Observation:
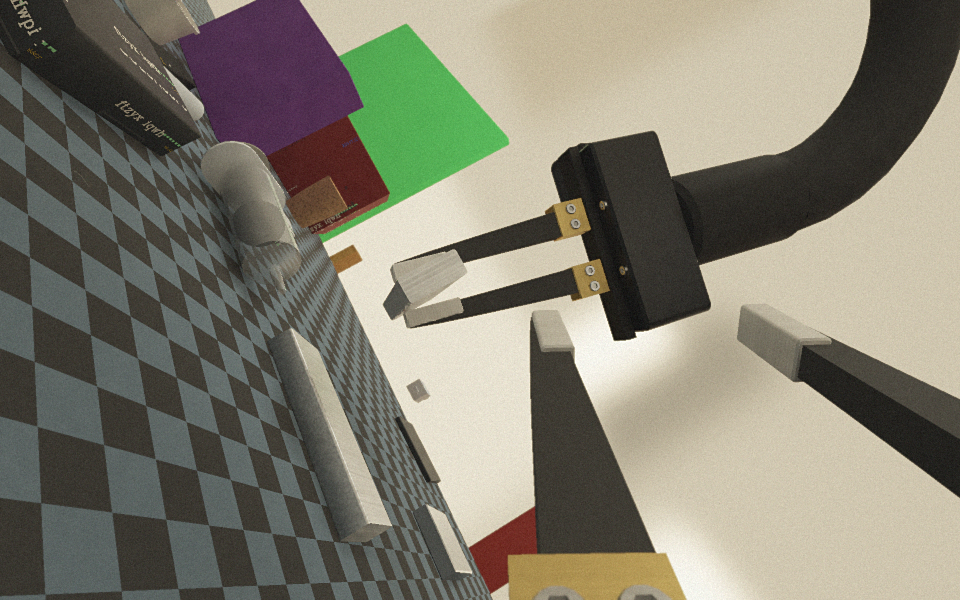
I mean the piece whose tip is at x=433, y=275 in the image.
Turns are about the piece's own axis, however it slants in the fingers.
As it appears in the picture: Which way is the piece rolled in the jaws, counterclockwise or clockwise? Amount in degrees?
Counterclockwise, 13°
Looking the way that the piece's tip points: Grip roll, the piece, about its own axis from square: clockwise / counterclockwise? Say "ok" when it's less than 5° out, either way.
Clockwise
